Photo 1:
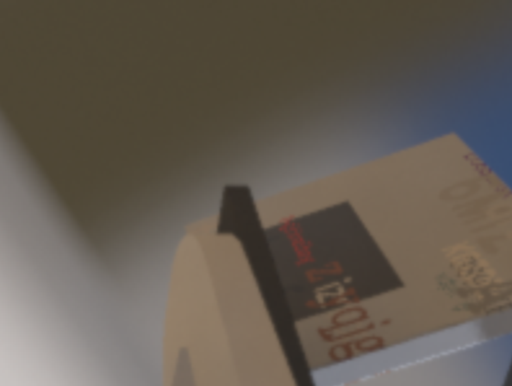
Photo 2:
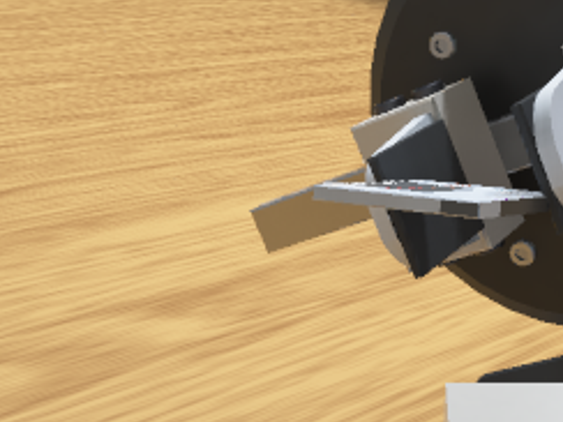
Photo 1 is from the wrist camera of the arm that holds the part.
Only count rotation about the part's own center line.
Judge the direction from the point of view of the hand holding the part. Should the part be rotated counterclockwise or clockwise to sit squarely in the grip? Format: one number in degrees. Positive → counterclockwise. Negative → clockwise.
-22
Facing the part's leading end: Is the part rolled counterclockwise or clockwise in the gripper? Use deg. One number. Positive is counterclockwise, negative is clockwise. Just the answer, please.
-22
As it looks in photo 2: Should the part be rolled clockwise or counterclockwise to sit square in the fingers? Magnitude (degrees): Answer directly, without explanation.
counterclockwise, 22°
